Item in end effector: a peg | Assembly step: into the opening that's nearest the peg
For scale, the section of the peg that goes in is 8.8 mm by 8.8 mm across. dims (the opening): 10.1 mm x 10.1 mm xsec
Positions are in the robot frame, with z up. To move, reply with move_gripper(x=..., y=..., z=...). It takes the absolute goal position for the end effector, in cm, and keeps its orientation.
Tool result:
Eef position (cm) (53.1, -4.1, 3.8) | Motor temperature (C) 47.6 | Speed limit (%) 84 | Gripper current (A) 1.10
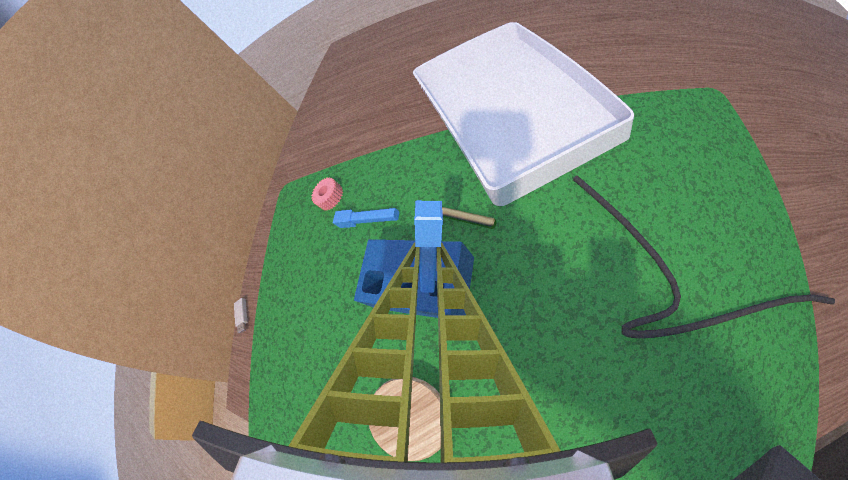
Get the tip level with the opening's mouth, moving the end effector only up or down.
move_gripper(x=53.1, y=-4.1, z=3.2)
